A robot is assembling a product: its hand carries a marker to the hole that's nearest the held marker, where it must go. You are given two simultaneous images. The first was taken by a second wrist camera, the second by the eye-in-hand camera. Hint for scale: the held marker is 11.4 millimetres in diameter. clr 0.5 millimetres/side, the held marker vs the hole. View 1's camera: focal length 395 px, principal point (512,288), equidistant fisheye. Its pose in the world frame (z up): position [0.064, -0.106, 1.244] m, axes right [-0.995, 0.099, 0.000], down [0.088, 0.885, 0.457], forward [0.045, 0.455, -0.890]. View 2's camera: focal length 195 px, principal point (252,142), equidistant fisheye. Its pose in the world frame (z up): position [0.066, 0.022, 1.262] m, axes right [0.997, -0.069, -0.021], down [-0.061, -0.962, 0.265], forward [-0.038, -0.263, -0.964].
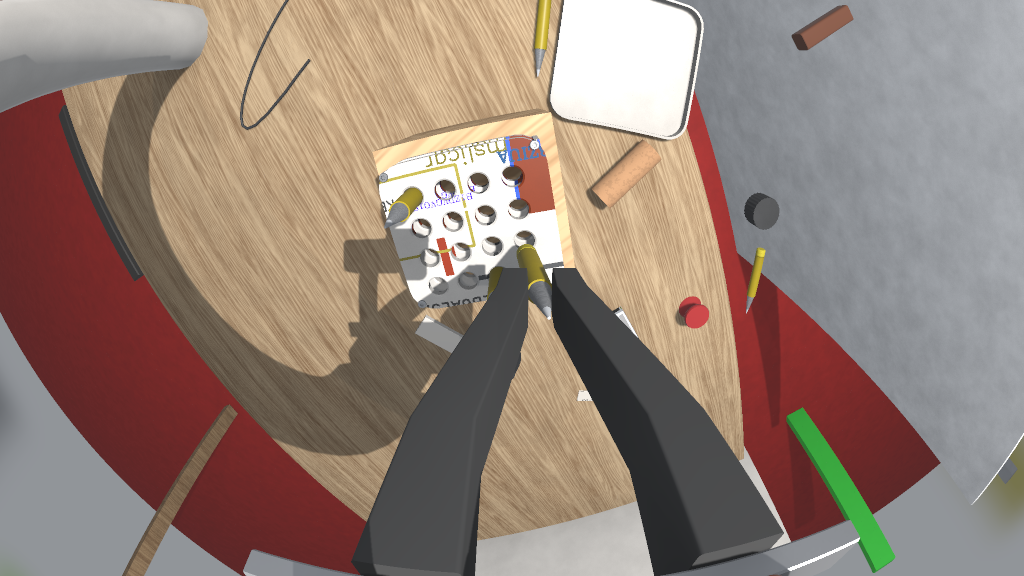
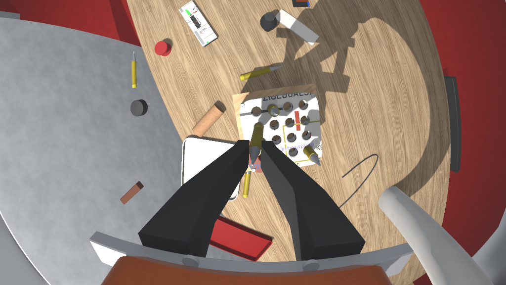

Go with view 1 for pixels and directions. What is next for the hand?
Swing the marker's rear end 4° to the left and 7° away from the viewer, pivoting on its leading end. Shift the marker 1 mm toward the viewer. Then slide it straight in.
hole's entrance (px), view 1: (524,241)
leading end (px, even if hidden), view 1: (526,253)
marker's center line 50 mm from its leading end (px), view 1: (537,283)
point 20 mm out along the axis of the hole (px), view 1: (525,254)
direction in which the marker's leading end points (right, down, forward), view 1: [-0.06, -0.35, 0.94]
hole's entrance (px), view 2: (258,127)
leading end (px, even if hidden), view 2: (258,129)
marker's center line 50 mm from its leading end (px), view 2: (255,146)
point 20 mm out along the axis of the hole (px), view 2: (259,130)
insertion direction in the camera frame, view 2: [0.02, -0.26, 0.96]
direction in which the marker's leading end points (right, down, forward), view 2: [0.08, -0.38, 0.92]
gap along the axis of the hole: 17 mm
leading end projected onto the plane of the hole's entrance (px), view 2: (258,126)
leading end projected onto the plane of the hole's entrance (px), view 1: (525,242)
